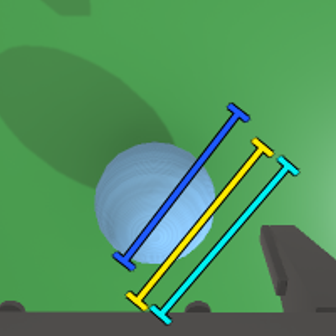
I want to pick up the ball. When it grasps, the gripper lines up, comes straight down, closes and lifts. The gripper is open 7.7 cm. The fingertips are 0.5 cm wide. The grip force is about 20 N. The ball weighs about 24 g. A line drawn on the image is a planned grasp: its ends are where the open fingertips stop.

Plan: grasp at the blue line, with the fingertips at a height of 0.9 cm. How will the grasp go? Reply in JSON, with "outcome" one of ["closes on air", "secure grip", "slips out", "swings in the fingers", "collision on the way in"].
{"outcome": "secure grip"}
